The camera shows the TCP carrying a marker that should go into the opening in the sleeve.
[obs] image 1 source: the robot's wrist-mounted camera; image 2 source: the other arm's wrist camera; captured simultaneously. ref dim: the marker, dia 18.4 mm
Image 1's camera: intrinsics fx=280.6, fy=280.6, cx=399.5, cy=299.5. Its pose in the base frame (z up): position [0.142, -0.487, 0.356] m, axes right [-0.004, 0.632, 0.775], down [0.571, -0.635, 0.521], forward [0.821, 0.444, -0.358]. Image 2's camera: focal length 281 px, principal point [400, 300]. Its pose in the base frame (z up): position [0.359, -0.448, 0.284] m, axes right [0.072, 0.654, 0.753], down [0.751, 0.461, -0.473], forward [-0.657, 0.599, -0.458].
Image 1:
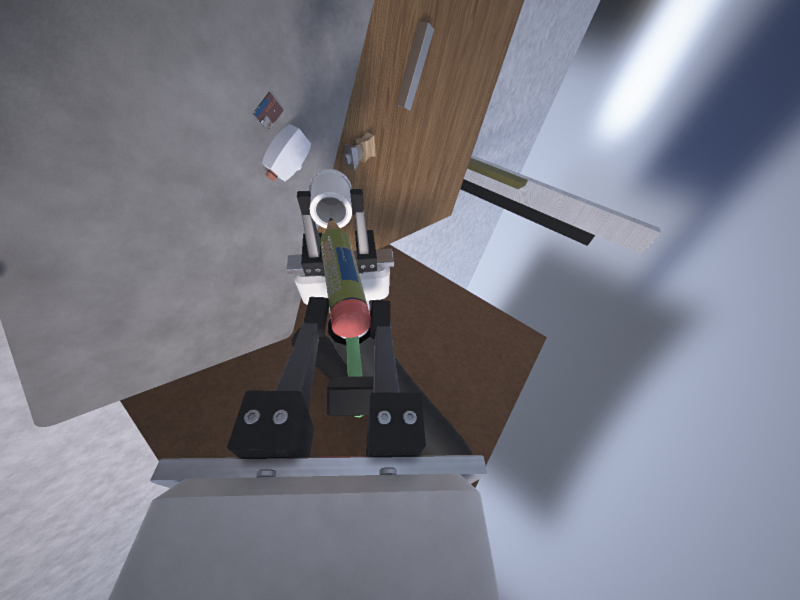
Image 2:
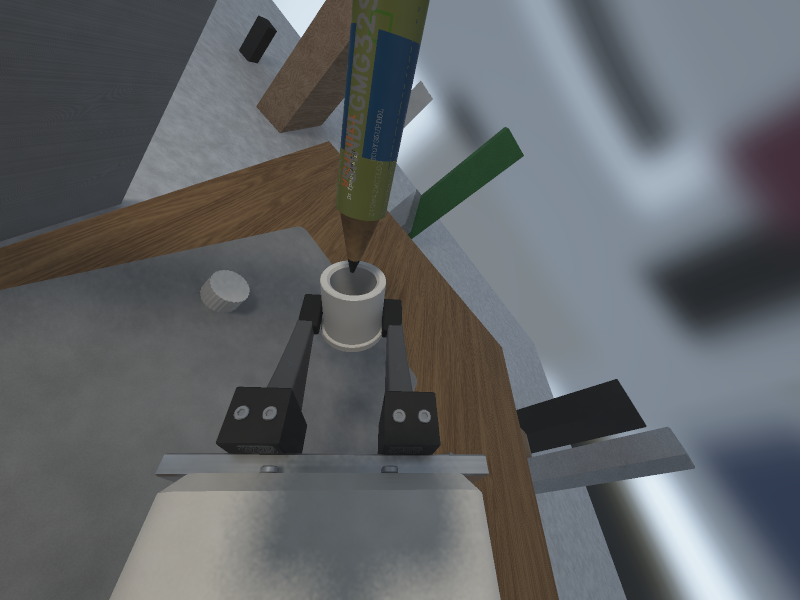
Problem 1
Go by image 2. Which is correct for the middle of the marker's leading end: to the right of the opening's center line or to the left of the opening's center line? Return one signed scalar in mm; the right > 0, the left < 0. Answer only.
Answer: -0.7
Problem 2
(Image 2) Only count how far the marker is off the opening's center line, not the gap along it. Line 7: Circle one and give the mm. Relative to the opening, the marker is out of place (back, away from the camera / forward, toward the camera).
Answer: Forward, toward the camera, 2.2 mm
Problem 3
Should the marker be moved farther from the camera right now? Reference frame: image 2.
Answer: Yes
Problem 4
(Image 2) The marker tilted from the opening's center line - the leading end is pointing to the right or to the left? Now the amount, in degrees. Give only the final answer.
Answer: left, 6 degrees
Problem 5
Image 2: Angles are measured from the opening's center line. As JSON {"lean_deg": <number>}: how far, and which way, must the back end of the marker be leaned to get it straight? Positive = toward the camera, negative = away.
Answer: {"lean_deg": 2}
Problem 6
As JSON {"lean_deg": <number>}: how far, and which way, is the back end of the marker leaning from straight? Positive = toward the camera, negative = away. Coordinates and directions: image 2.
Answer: {"lean_deg": -2}
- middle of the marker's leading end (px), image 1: [330, 219]
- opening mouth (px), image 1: [331, 212]
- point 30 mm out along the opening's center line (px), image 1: [331, 237]
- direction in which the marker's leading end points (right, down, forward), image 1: [-0.27, -0.70, 0.66]
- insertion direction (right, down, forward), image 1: [-0.16, -0.74, 0.65]
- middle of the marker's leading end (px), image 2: [352, 271]
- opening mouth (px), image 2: [353, 278]
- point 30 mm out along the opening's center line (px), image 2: [354, 214]
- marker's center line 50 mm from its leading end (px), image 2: [370, 142]
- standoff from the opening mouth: 5.3 mm
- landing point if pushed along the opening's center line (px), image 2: [352, 281]
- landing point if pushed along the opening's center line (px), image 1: [330, 214]
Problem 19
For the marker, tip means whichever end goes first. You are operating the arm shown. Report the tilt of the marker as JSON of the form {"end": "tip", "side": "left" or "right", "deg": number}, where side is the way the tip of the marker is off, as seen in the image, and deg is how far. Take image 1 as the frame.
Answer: {"end": "tip", "side": "left", "deg": 6}
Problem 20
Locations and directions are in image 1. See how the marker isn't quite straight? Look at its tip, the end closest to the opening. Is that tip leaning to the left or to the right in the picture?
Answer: Left
